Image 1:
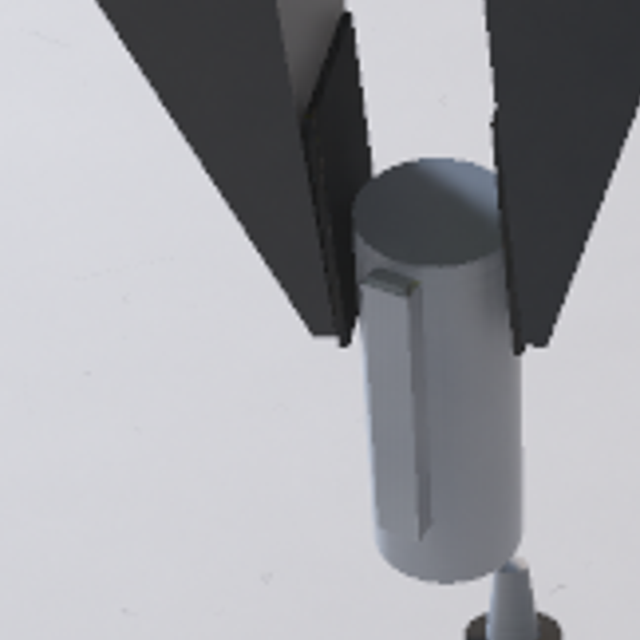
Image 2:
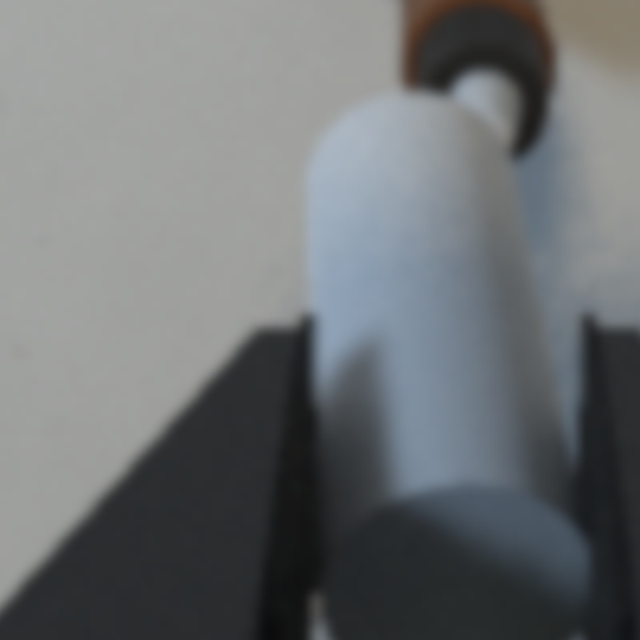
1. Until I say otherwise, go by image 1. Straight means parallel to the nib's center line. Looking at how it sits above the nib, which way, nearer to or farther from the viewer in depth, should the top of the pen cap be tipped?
Away from the viewer
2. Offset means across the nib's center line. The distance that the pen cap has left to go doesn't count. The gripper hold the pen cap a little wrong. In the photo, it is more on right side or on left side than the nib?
Left side
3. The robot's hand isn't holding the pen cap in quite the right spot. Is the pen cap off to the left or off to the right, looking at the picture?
It's off to the left.
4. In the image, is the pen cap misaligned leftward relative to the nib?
Yes
